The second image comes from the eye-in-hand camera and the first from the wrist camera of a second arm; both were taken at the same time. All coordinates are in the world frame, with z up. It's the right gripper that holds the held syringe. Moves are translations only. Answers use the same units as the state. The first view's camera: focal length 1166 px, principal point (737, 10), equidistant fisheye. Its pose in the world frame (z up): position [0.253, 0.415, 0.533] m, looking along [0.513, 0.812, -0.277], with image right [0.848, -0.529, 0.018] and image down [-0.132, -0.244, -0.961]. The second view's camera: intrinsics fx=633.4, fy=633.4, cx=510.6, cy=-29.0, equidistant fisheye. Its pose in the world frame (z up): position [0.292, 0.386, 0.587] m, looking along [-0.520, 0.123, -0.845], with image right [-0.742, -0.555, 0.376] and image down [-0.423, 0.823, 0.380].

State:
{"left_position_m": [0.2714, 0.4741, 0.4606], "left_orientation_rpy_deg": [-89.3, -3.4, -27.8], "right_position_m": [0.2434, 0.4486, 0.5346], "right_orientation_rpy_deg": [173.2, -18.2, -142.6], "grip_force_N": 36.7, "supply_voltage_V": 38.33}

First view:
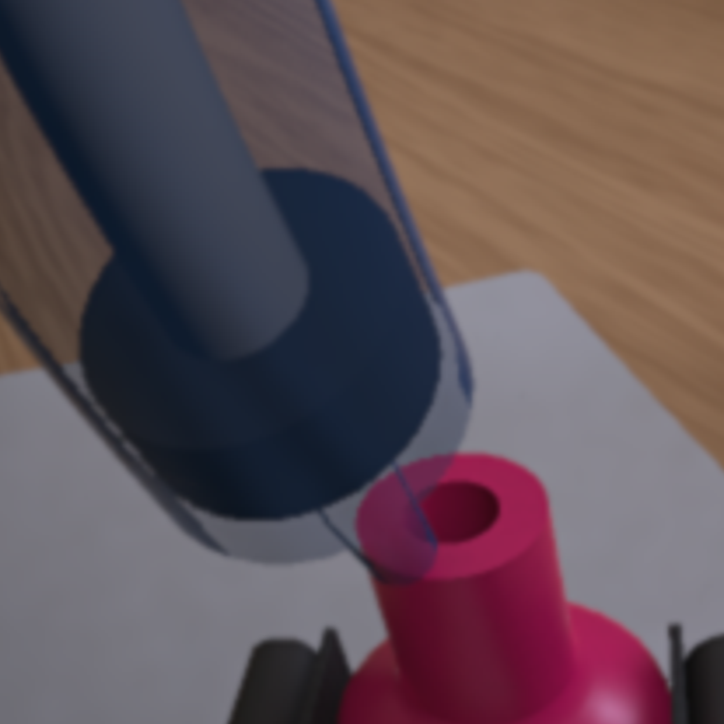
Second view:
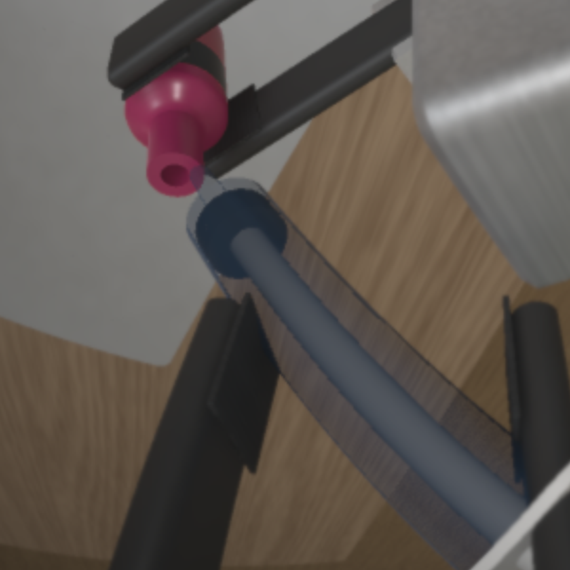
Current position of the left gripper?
[0.2714, 0.4741, 0.4606]

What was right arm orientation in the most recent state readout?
[173.2, -18.2, -142.6]

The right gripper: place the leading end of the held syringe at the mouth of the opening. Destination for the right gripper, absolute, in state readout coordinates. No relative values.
[0.2476, 0.4518, 0.5338]

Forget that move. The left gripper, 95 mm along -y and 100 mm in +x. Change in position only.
[0.1000, -0.0950, 0.0000]
